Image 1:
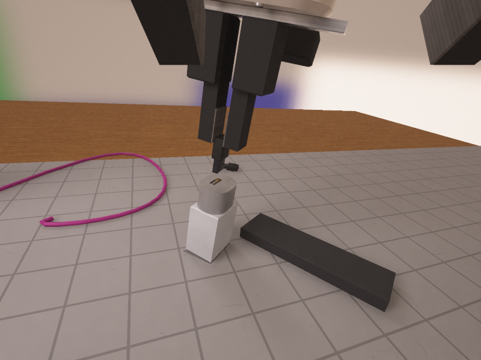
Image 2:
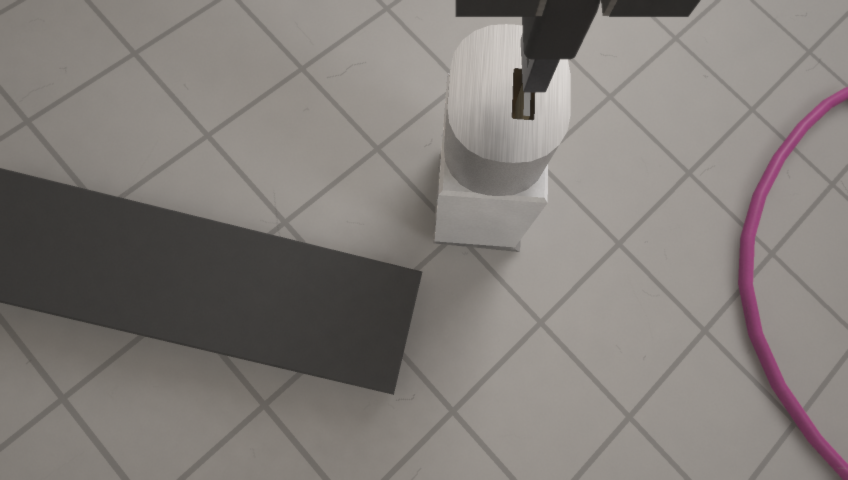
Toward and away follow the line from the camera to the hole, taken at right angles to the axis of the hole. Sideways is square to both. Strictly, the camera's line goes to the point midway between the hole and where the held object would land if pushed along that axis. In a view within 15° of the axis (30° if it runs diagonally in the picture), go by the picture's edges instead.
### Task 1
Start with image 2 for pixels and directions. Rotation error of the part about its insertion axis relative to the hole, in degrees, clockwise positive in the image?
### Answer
-4.5

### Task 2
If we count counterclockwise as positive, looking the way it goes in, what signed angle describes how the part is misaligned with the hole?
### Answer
4.5°

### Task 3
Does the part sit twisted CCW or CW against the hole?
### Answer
It sits twisted 4.5° CCW.
